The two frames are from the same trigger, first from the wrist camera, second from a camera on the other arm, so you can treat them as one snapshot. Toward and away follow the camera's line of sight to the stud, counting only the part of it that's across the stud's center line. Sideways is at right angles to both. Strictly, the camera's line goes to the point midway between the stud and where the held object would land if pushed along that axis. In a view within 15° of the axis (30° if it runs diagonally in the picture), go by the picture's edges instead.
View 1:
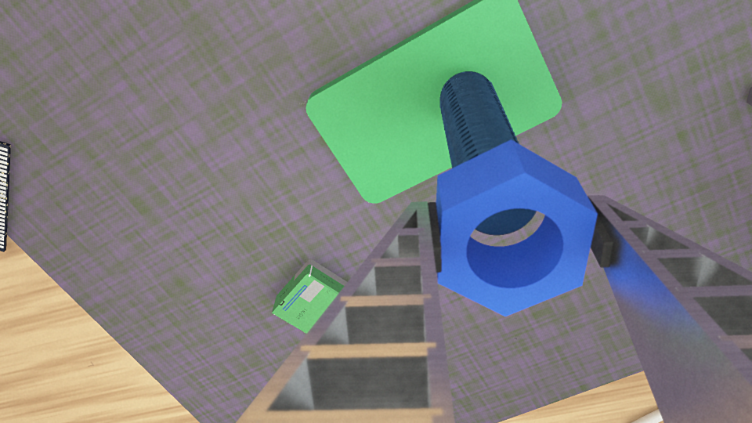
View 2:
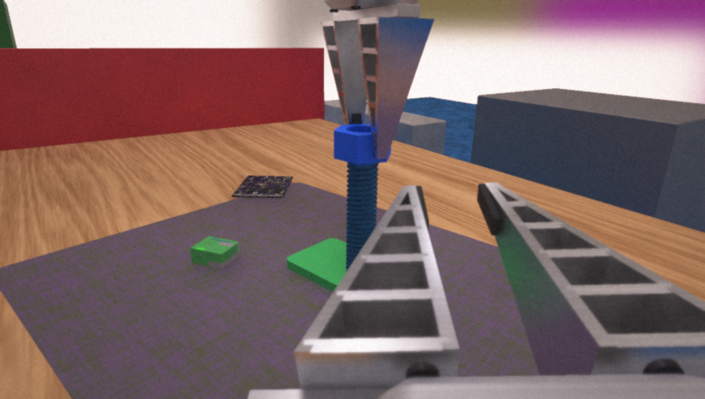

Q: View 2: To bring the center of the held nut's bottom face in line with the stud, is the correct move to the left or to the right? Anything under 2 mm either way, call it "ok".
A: ok
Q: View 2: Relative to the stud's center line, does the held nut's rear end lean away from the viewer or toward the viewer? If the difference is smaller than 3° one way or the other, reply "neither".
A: neither
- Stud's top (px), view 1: x=500, y=203
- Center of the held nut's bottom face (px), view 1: x=502, y=210
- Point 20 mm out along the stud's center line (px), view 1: x=514, y=248
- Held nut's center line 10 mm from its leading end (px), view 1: x=509, y=232
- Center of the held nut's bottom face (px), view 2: x=362, y=156
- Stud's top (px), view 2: x=362, y=162
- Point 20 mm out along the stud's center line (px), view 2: x=363, y=129
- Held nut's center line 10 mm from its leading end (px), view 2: x=363, y=140
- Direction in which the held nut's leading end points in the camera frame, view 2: [-0.01, 0.94, 0.33]
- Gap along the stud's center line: 3 mm
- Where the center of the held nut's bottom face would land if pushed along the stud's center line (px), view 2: x=362, y=162
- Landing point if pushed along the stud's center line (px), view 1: x=500, y=203
